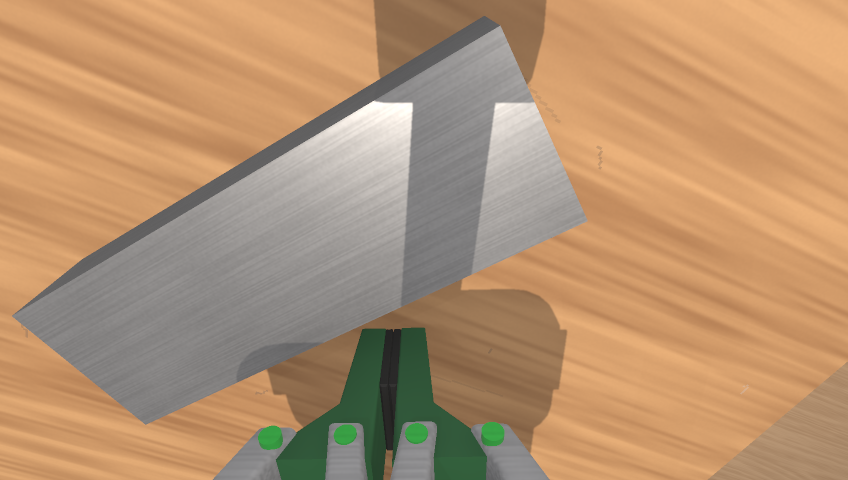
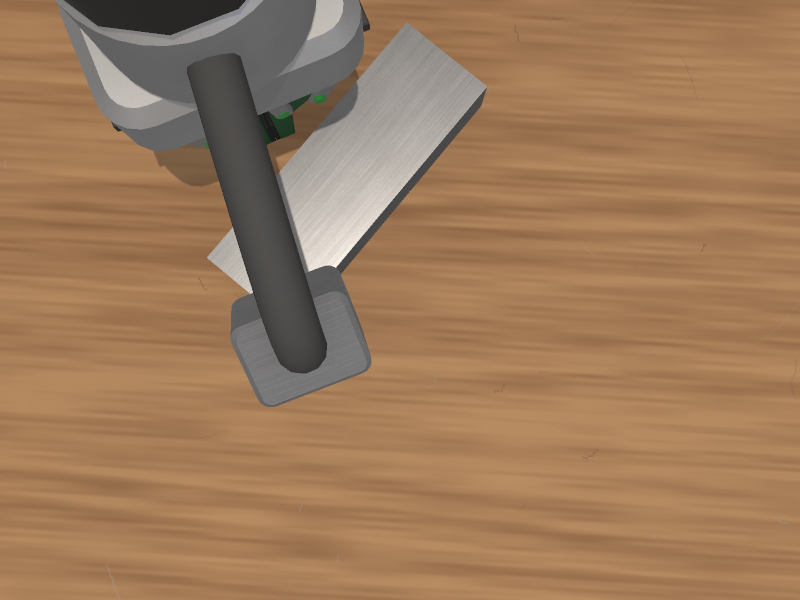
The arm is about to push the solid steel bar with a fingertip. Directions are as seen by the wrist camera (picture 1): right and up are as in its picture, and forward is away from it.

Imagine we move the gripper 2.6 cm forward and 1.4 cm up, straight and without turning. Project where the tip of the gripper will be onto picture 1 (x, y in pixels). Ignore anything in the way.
(401, 298)

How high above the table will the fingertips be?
-1.6 cm

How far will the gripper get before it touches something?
About 1.3 cm
